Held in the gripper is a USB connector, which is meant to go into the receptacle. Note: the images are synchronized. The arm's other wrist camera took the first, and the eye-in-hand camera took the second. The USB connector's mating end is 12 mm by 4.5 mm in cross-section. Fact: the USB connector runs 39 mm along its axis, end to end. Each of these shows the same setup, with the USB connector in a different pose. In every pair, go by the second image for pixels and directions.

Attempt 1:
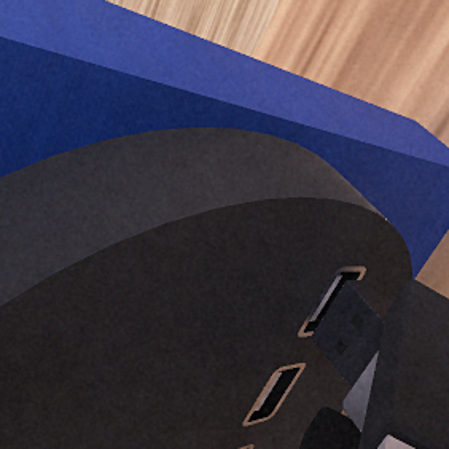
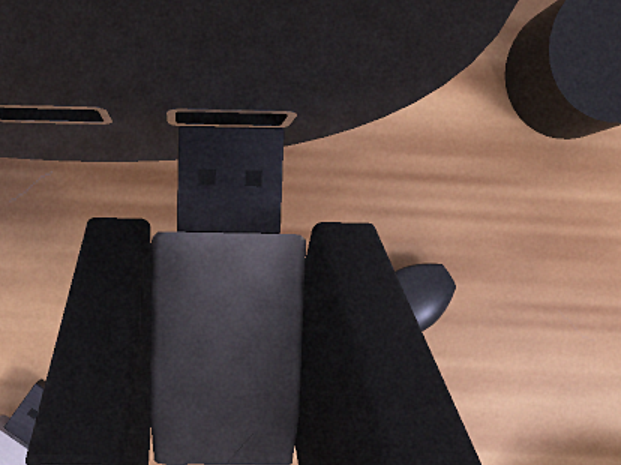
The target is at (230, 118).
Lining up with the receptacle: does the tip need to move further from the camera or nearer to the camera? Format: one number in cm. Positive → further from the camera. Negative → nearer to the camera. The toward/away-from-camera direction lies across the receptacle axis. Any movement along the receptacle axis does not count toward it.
0.00
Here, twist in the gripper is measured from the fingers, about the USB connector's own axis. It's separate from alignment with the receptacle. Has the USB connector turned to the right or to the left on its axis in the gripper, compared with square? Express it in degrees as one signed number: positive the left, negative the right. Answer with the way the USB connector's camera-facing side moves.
0
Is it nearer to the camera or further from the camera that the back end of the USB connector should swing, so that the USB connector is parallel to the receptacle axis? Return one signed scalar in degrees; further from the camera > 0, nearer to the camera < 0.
0
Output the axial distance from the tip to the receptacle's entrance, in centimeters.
0.14 cm

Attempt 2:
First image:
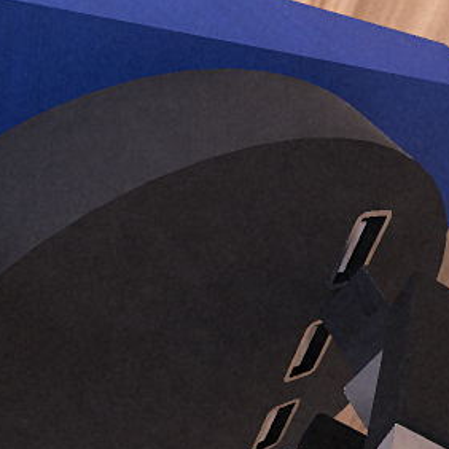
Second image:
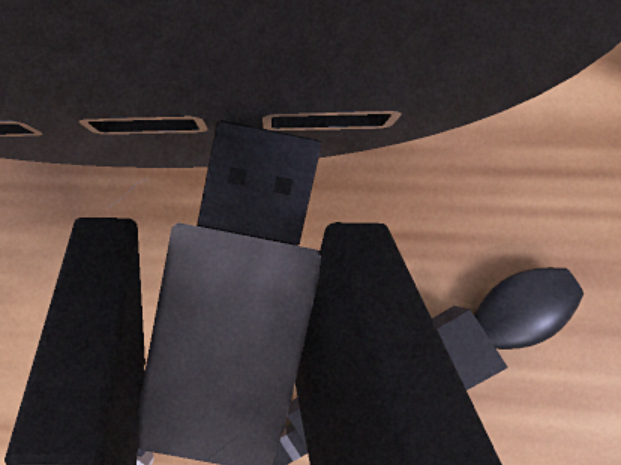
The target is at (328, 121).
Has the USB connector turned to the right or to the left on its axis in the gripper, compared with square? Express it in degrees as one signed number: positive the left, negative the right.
0
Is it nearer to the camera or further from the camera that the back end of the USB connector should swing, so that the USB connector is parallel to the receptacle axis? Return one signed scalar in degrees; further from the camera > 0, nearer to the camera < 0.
0
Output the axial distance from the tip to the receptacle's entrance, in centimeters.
0.12 cm

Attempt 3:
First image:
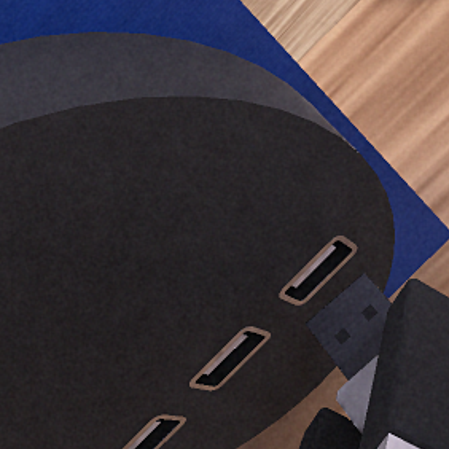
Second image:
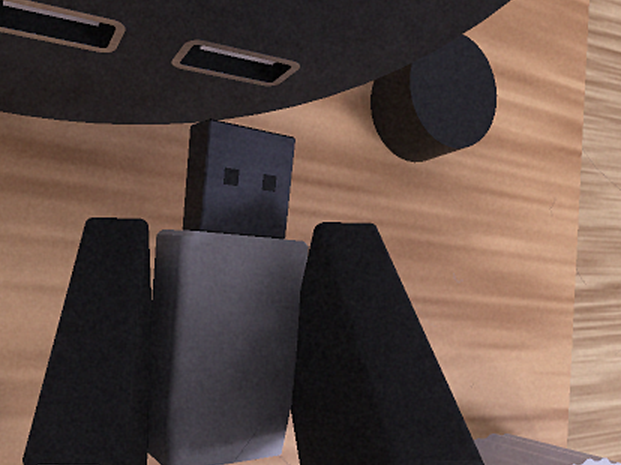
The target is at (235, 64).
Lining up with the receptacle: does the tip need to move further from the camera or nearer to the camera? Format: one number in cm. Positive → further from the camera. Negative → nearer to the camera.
+0.19
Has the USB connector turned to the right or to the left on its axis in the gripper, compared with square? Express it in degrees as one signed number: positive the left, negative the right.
-28
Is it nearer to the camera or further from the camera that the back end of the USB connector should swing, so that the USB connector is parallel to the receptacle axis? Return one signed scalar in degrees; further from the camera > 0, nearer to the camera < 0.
-7
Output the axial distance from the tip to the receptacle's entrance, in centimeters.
0.86 cm

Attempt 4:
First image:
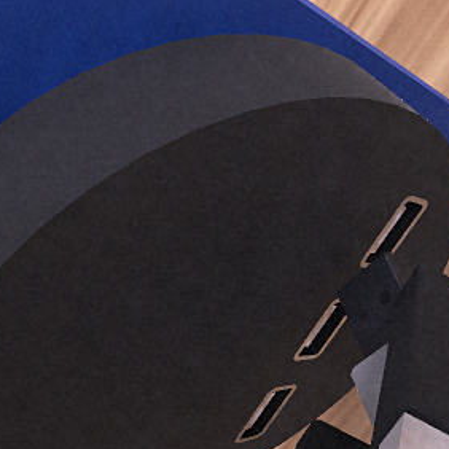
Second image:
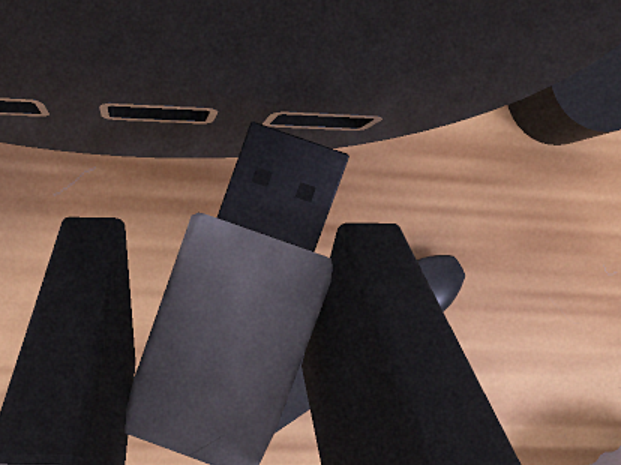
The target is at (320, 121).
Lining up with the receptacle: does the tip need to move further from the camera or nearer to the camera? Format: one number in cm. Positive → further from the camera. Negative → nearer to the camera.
+0.81
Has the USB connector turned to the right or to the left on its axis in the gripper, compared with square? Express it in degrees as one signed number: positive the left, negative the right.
+4
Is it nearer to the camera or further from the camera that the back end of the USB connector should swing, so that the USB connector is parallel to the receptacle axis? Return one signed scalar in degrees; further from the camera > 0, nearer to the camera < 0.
+6
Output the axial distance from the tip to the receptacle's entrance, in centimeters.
0.45 cm
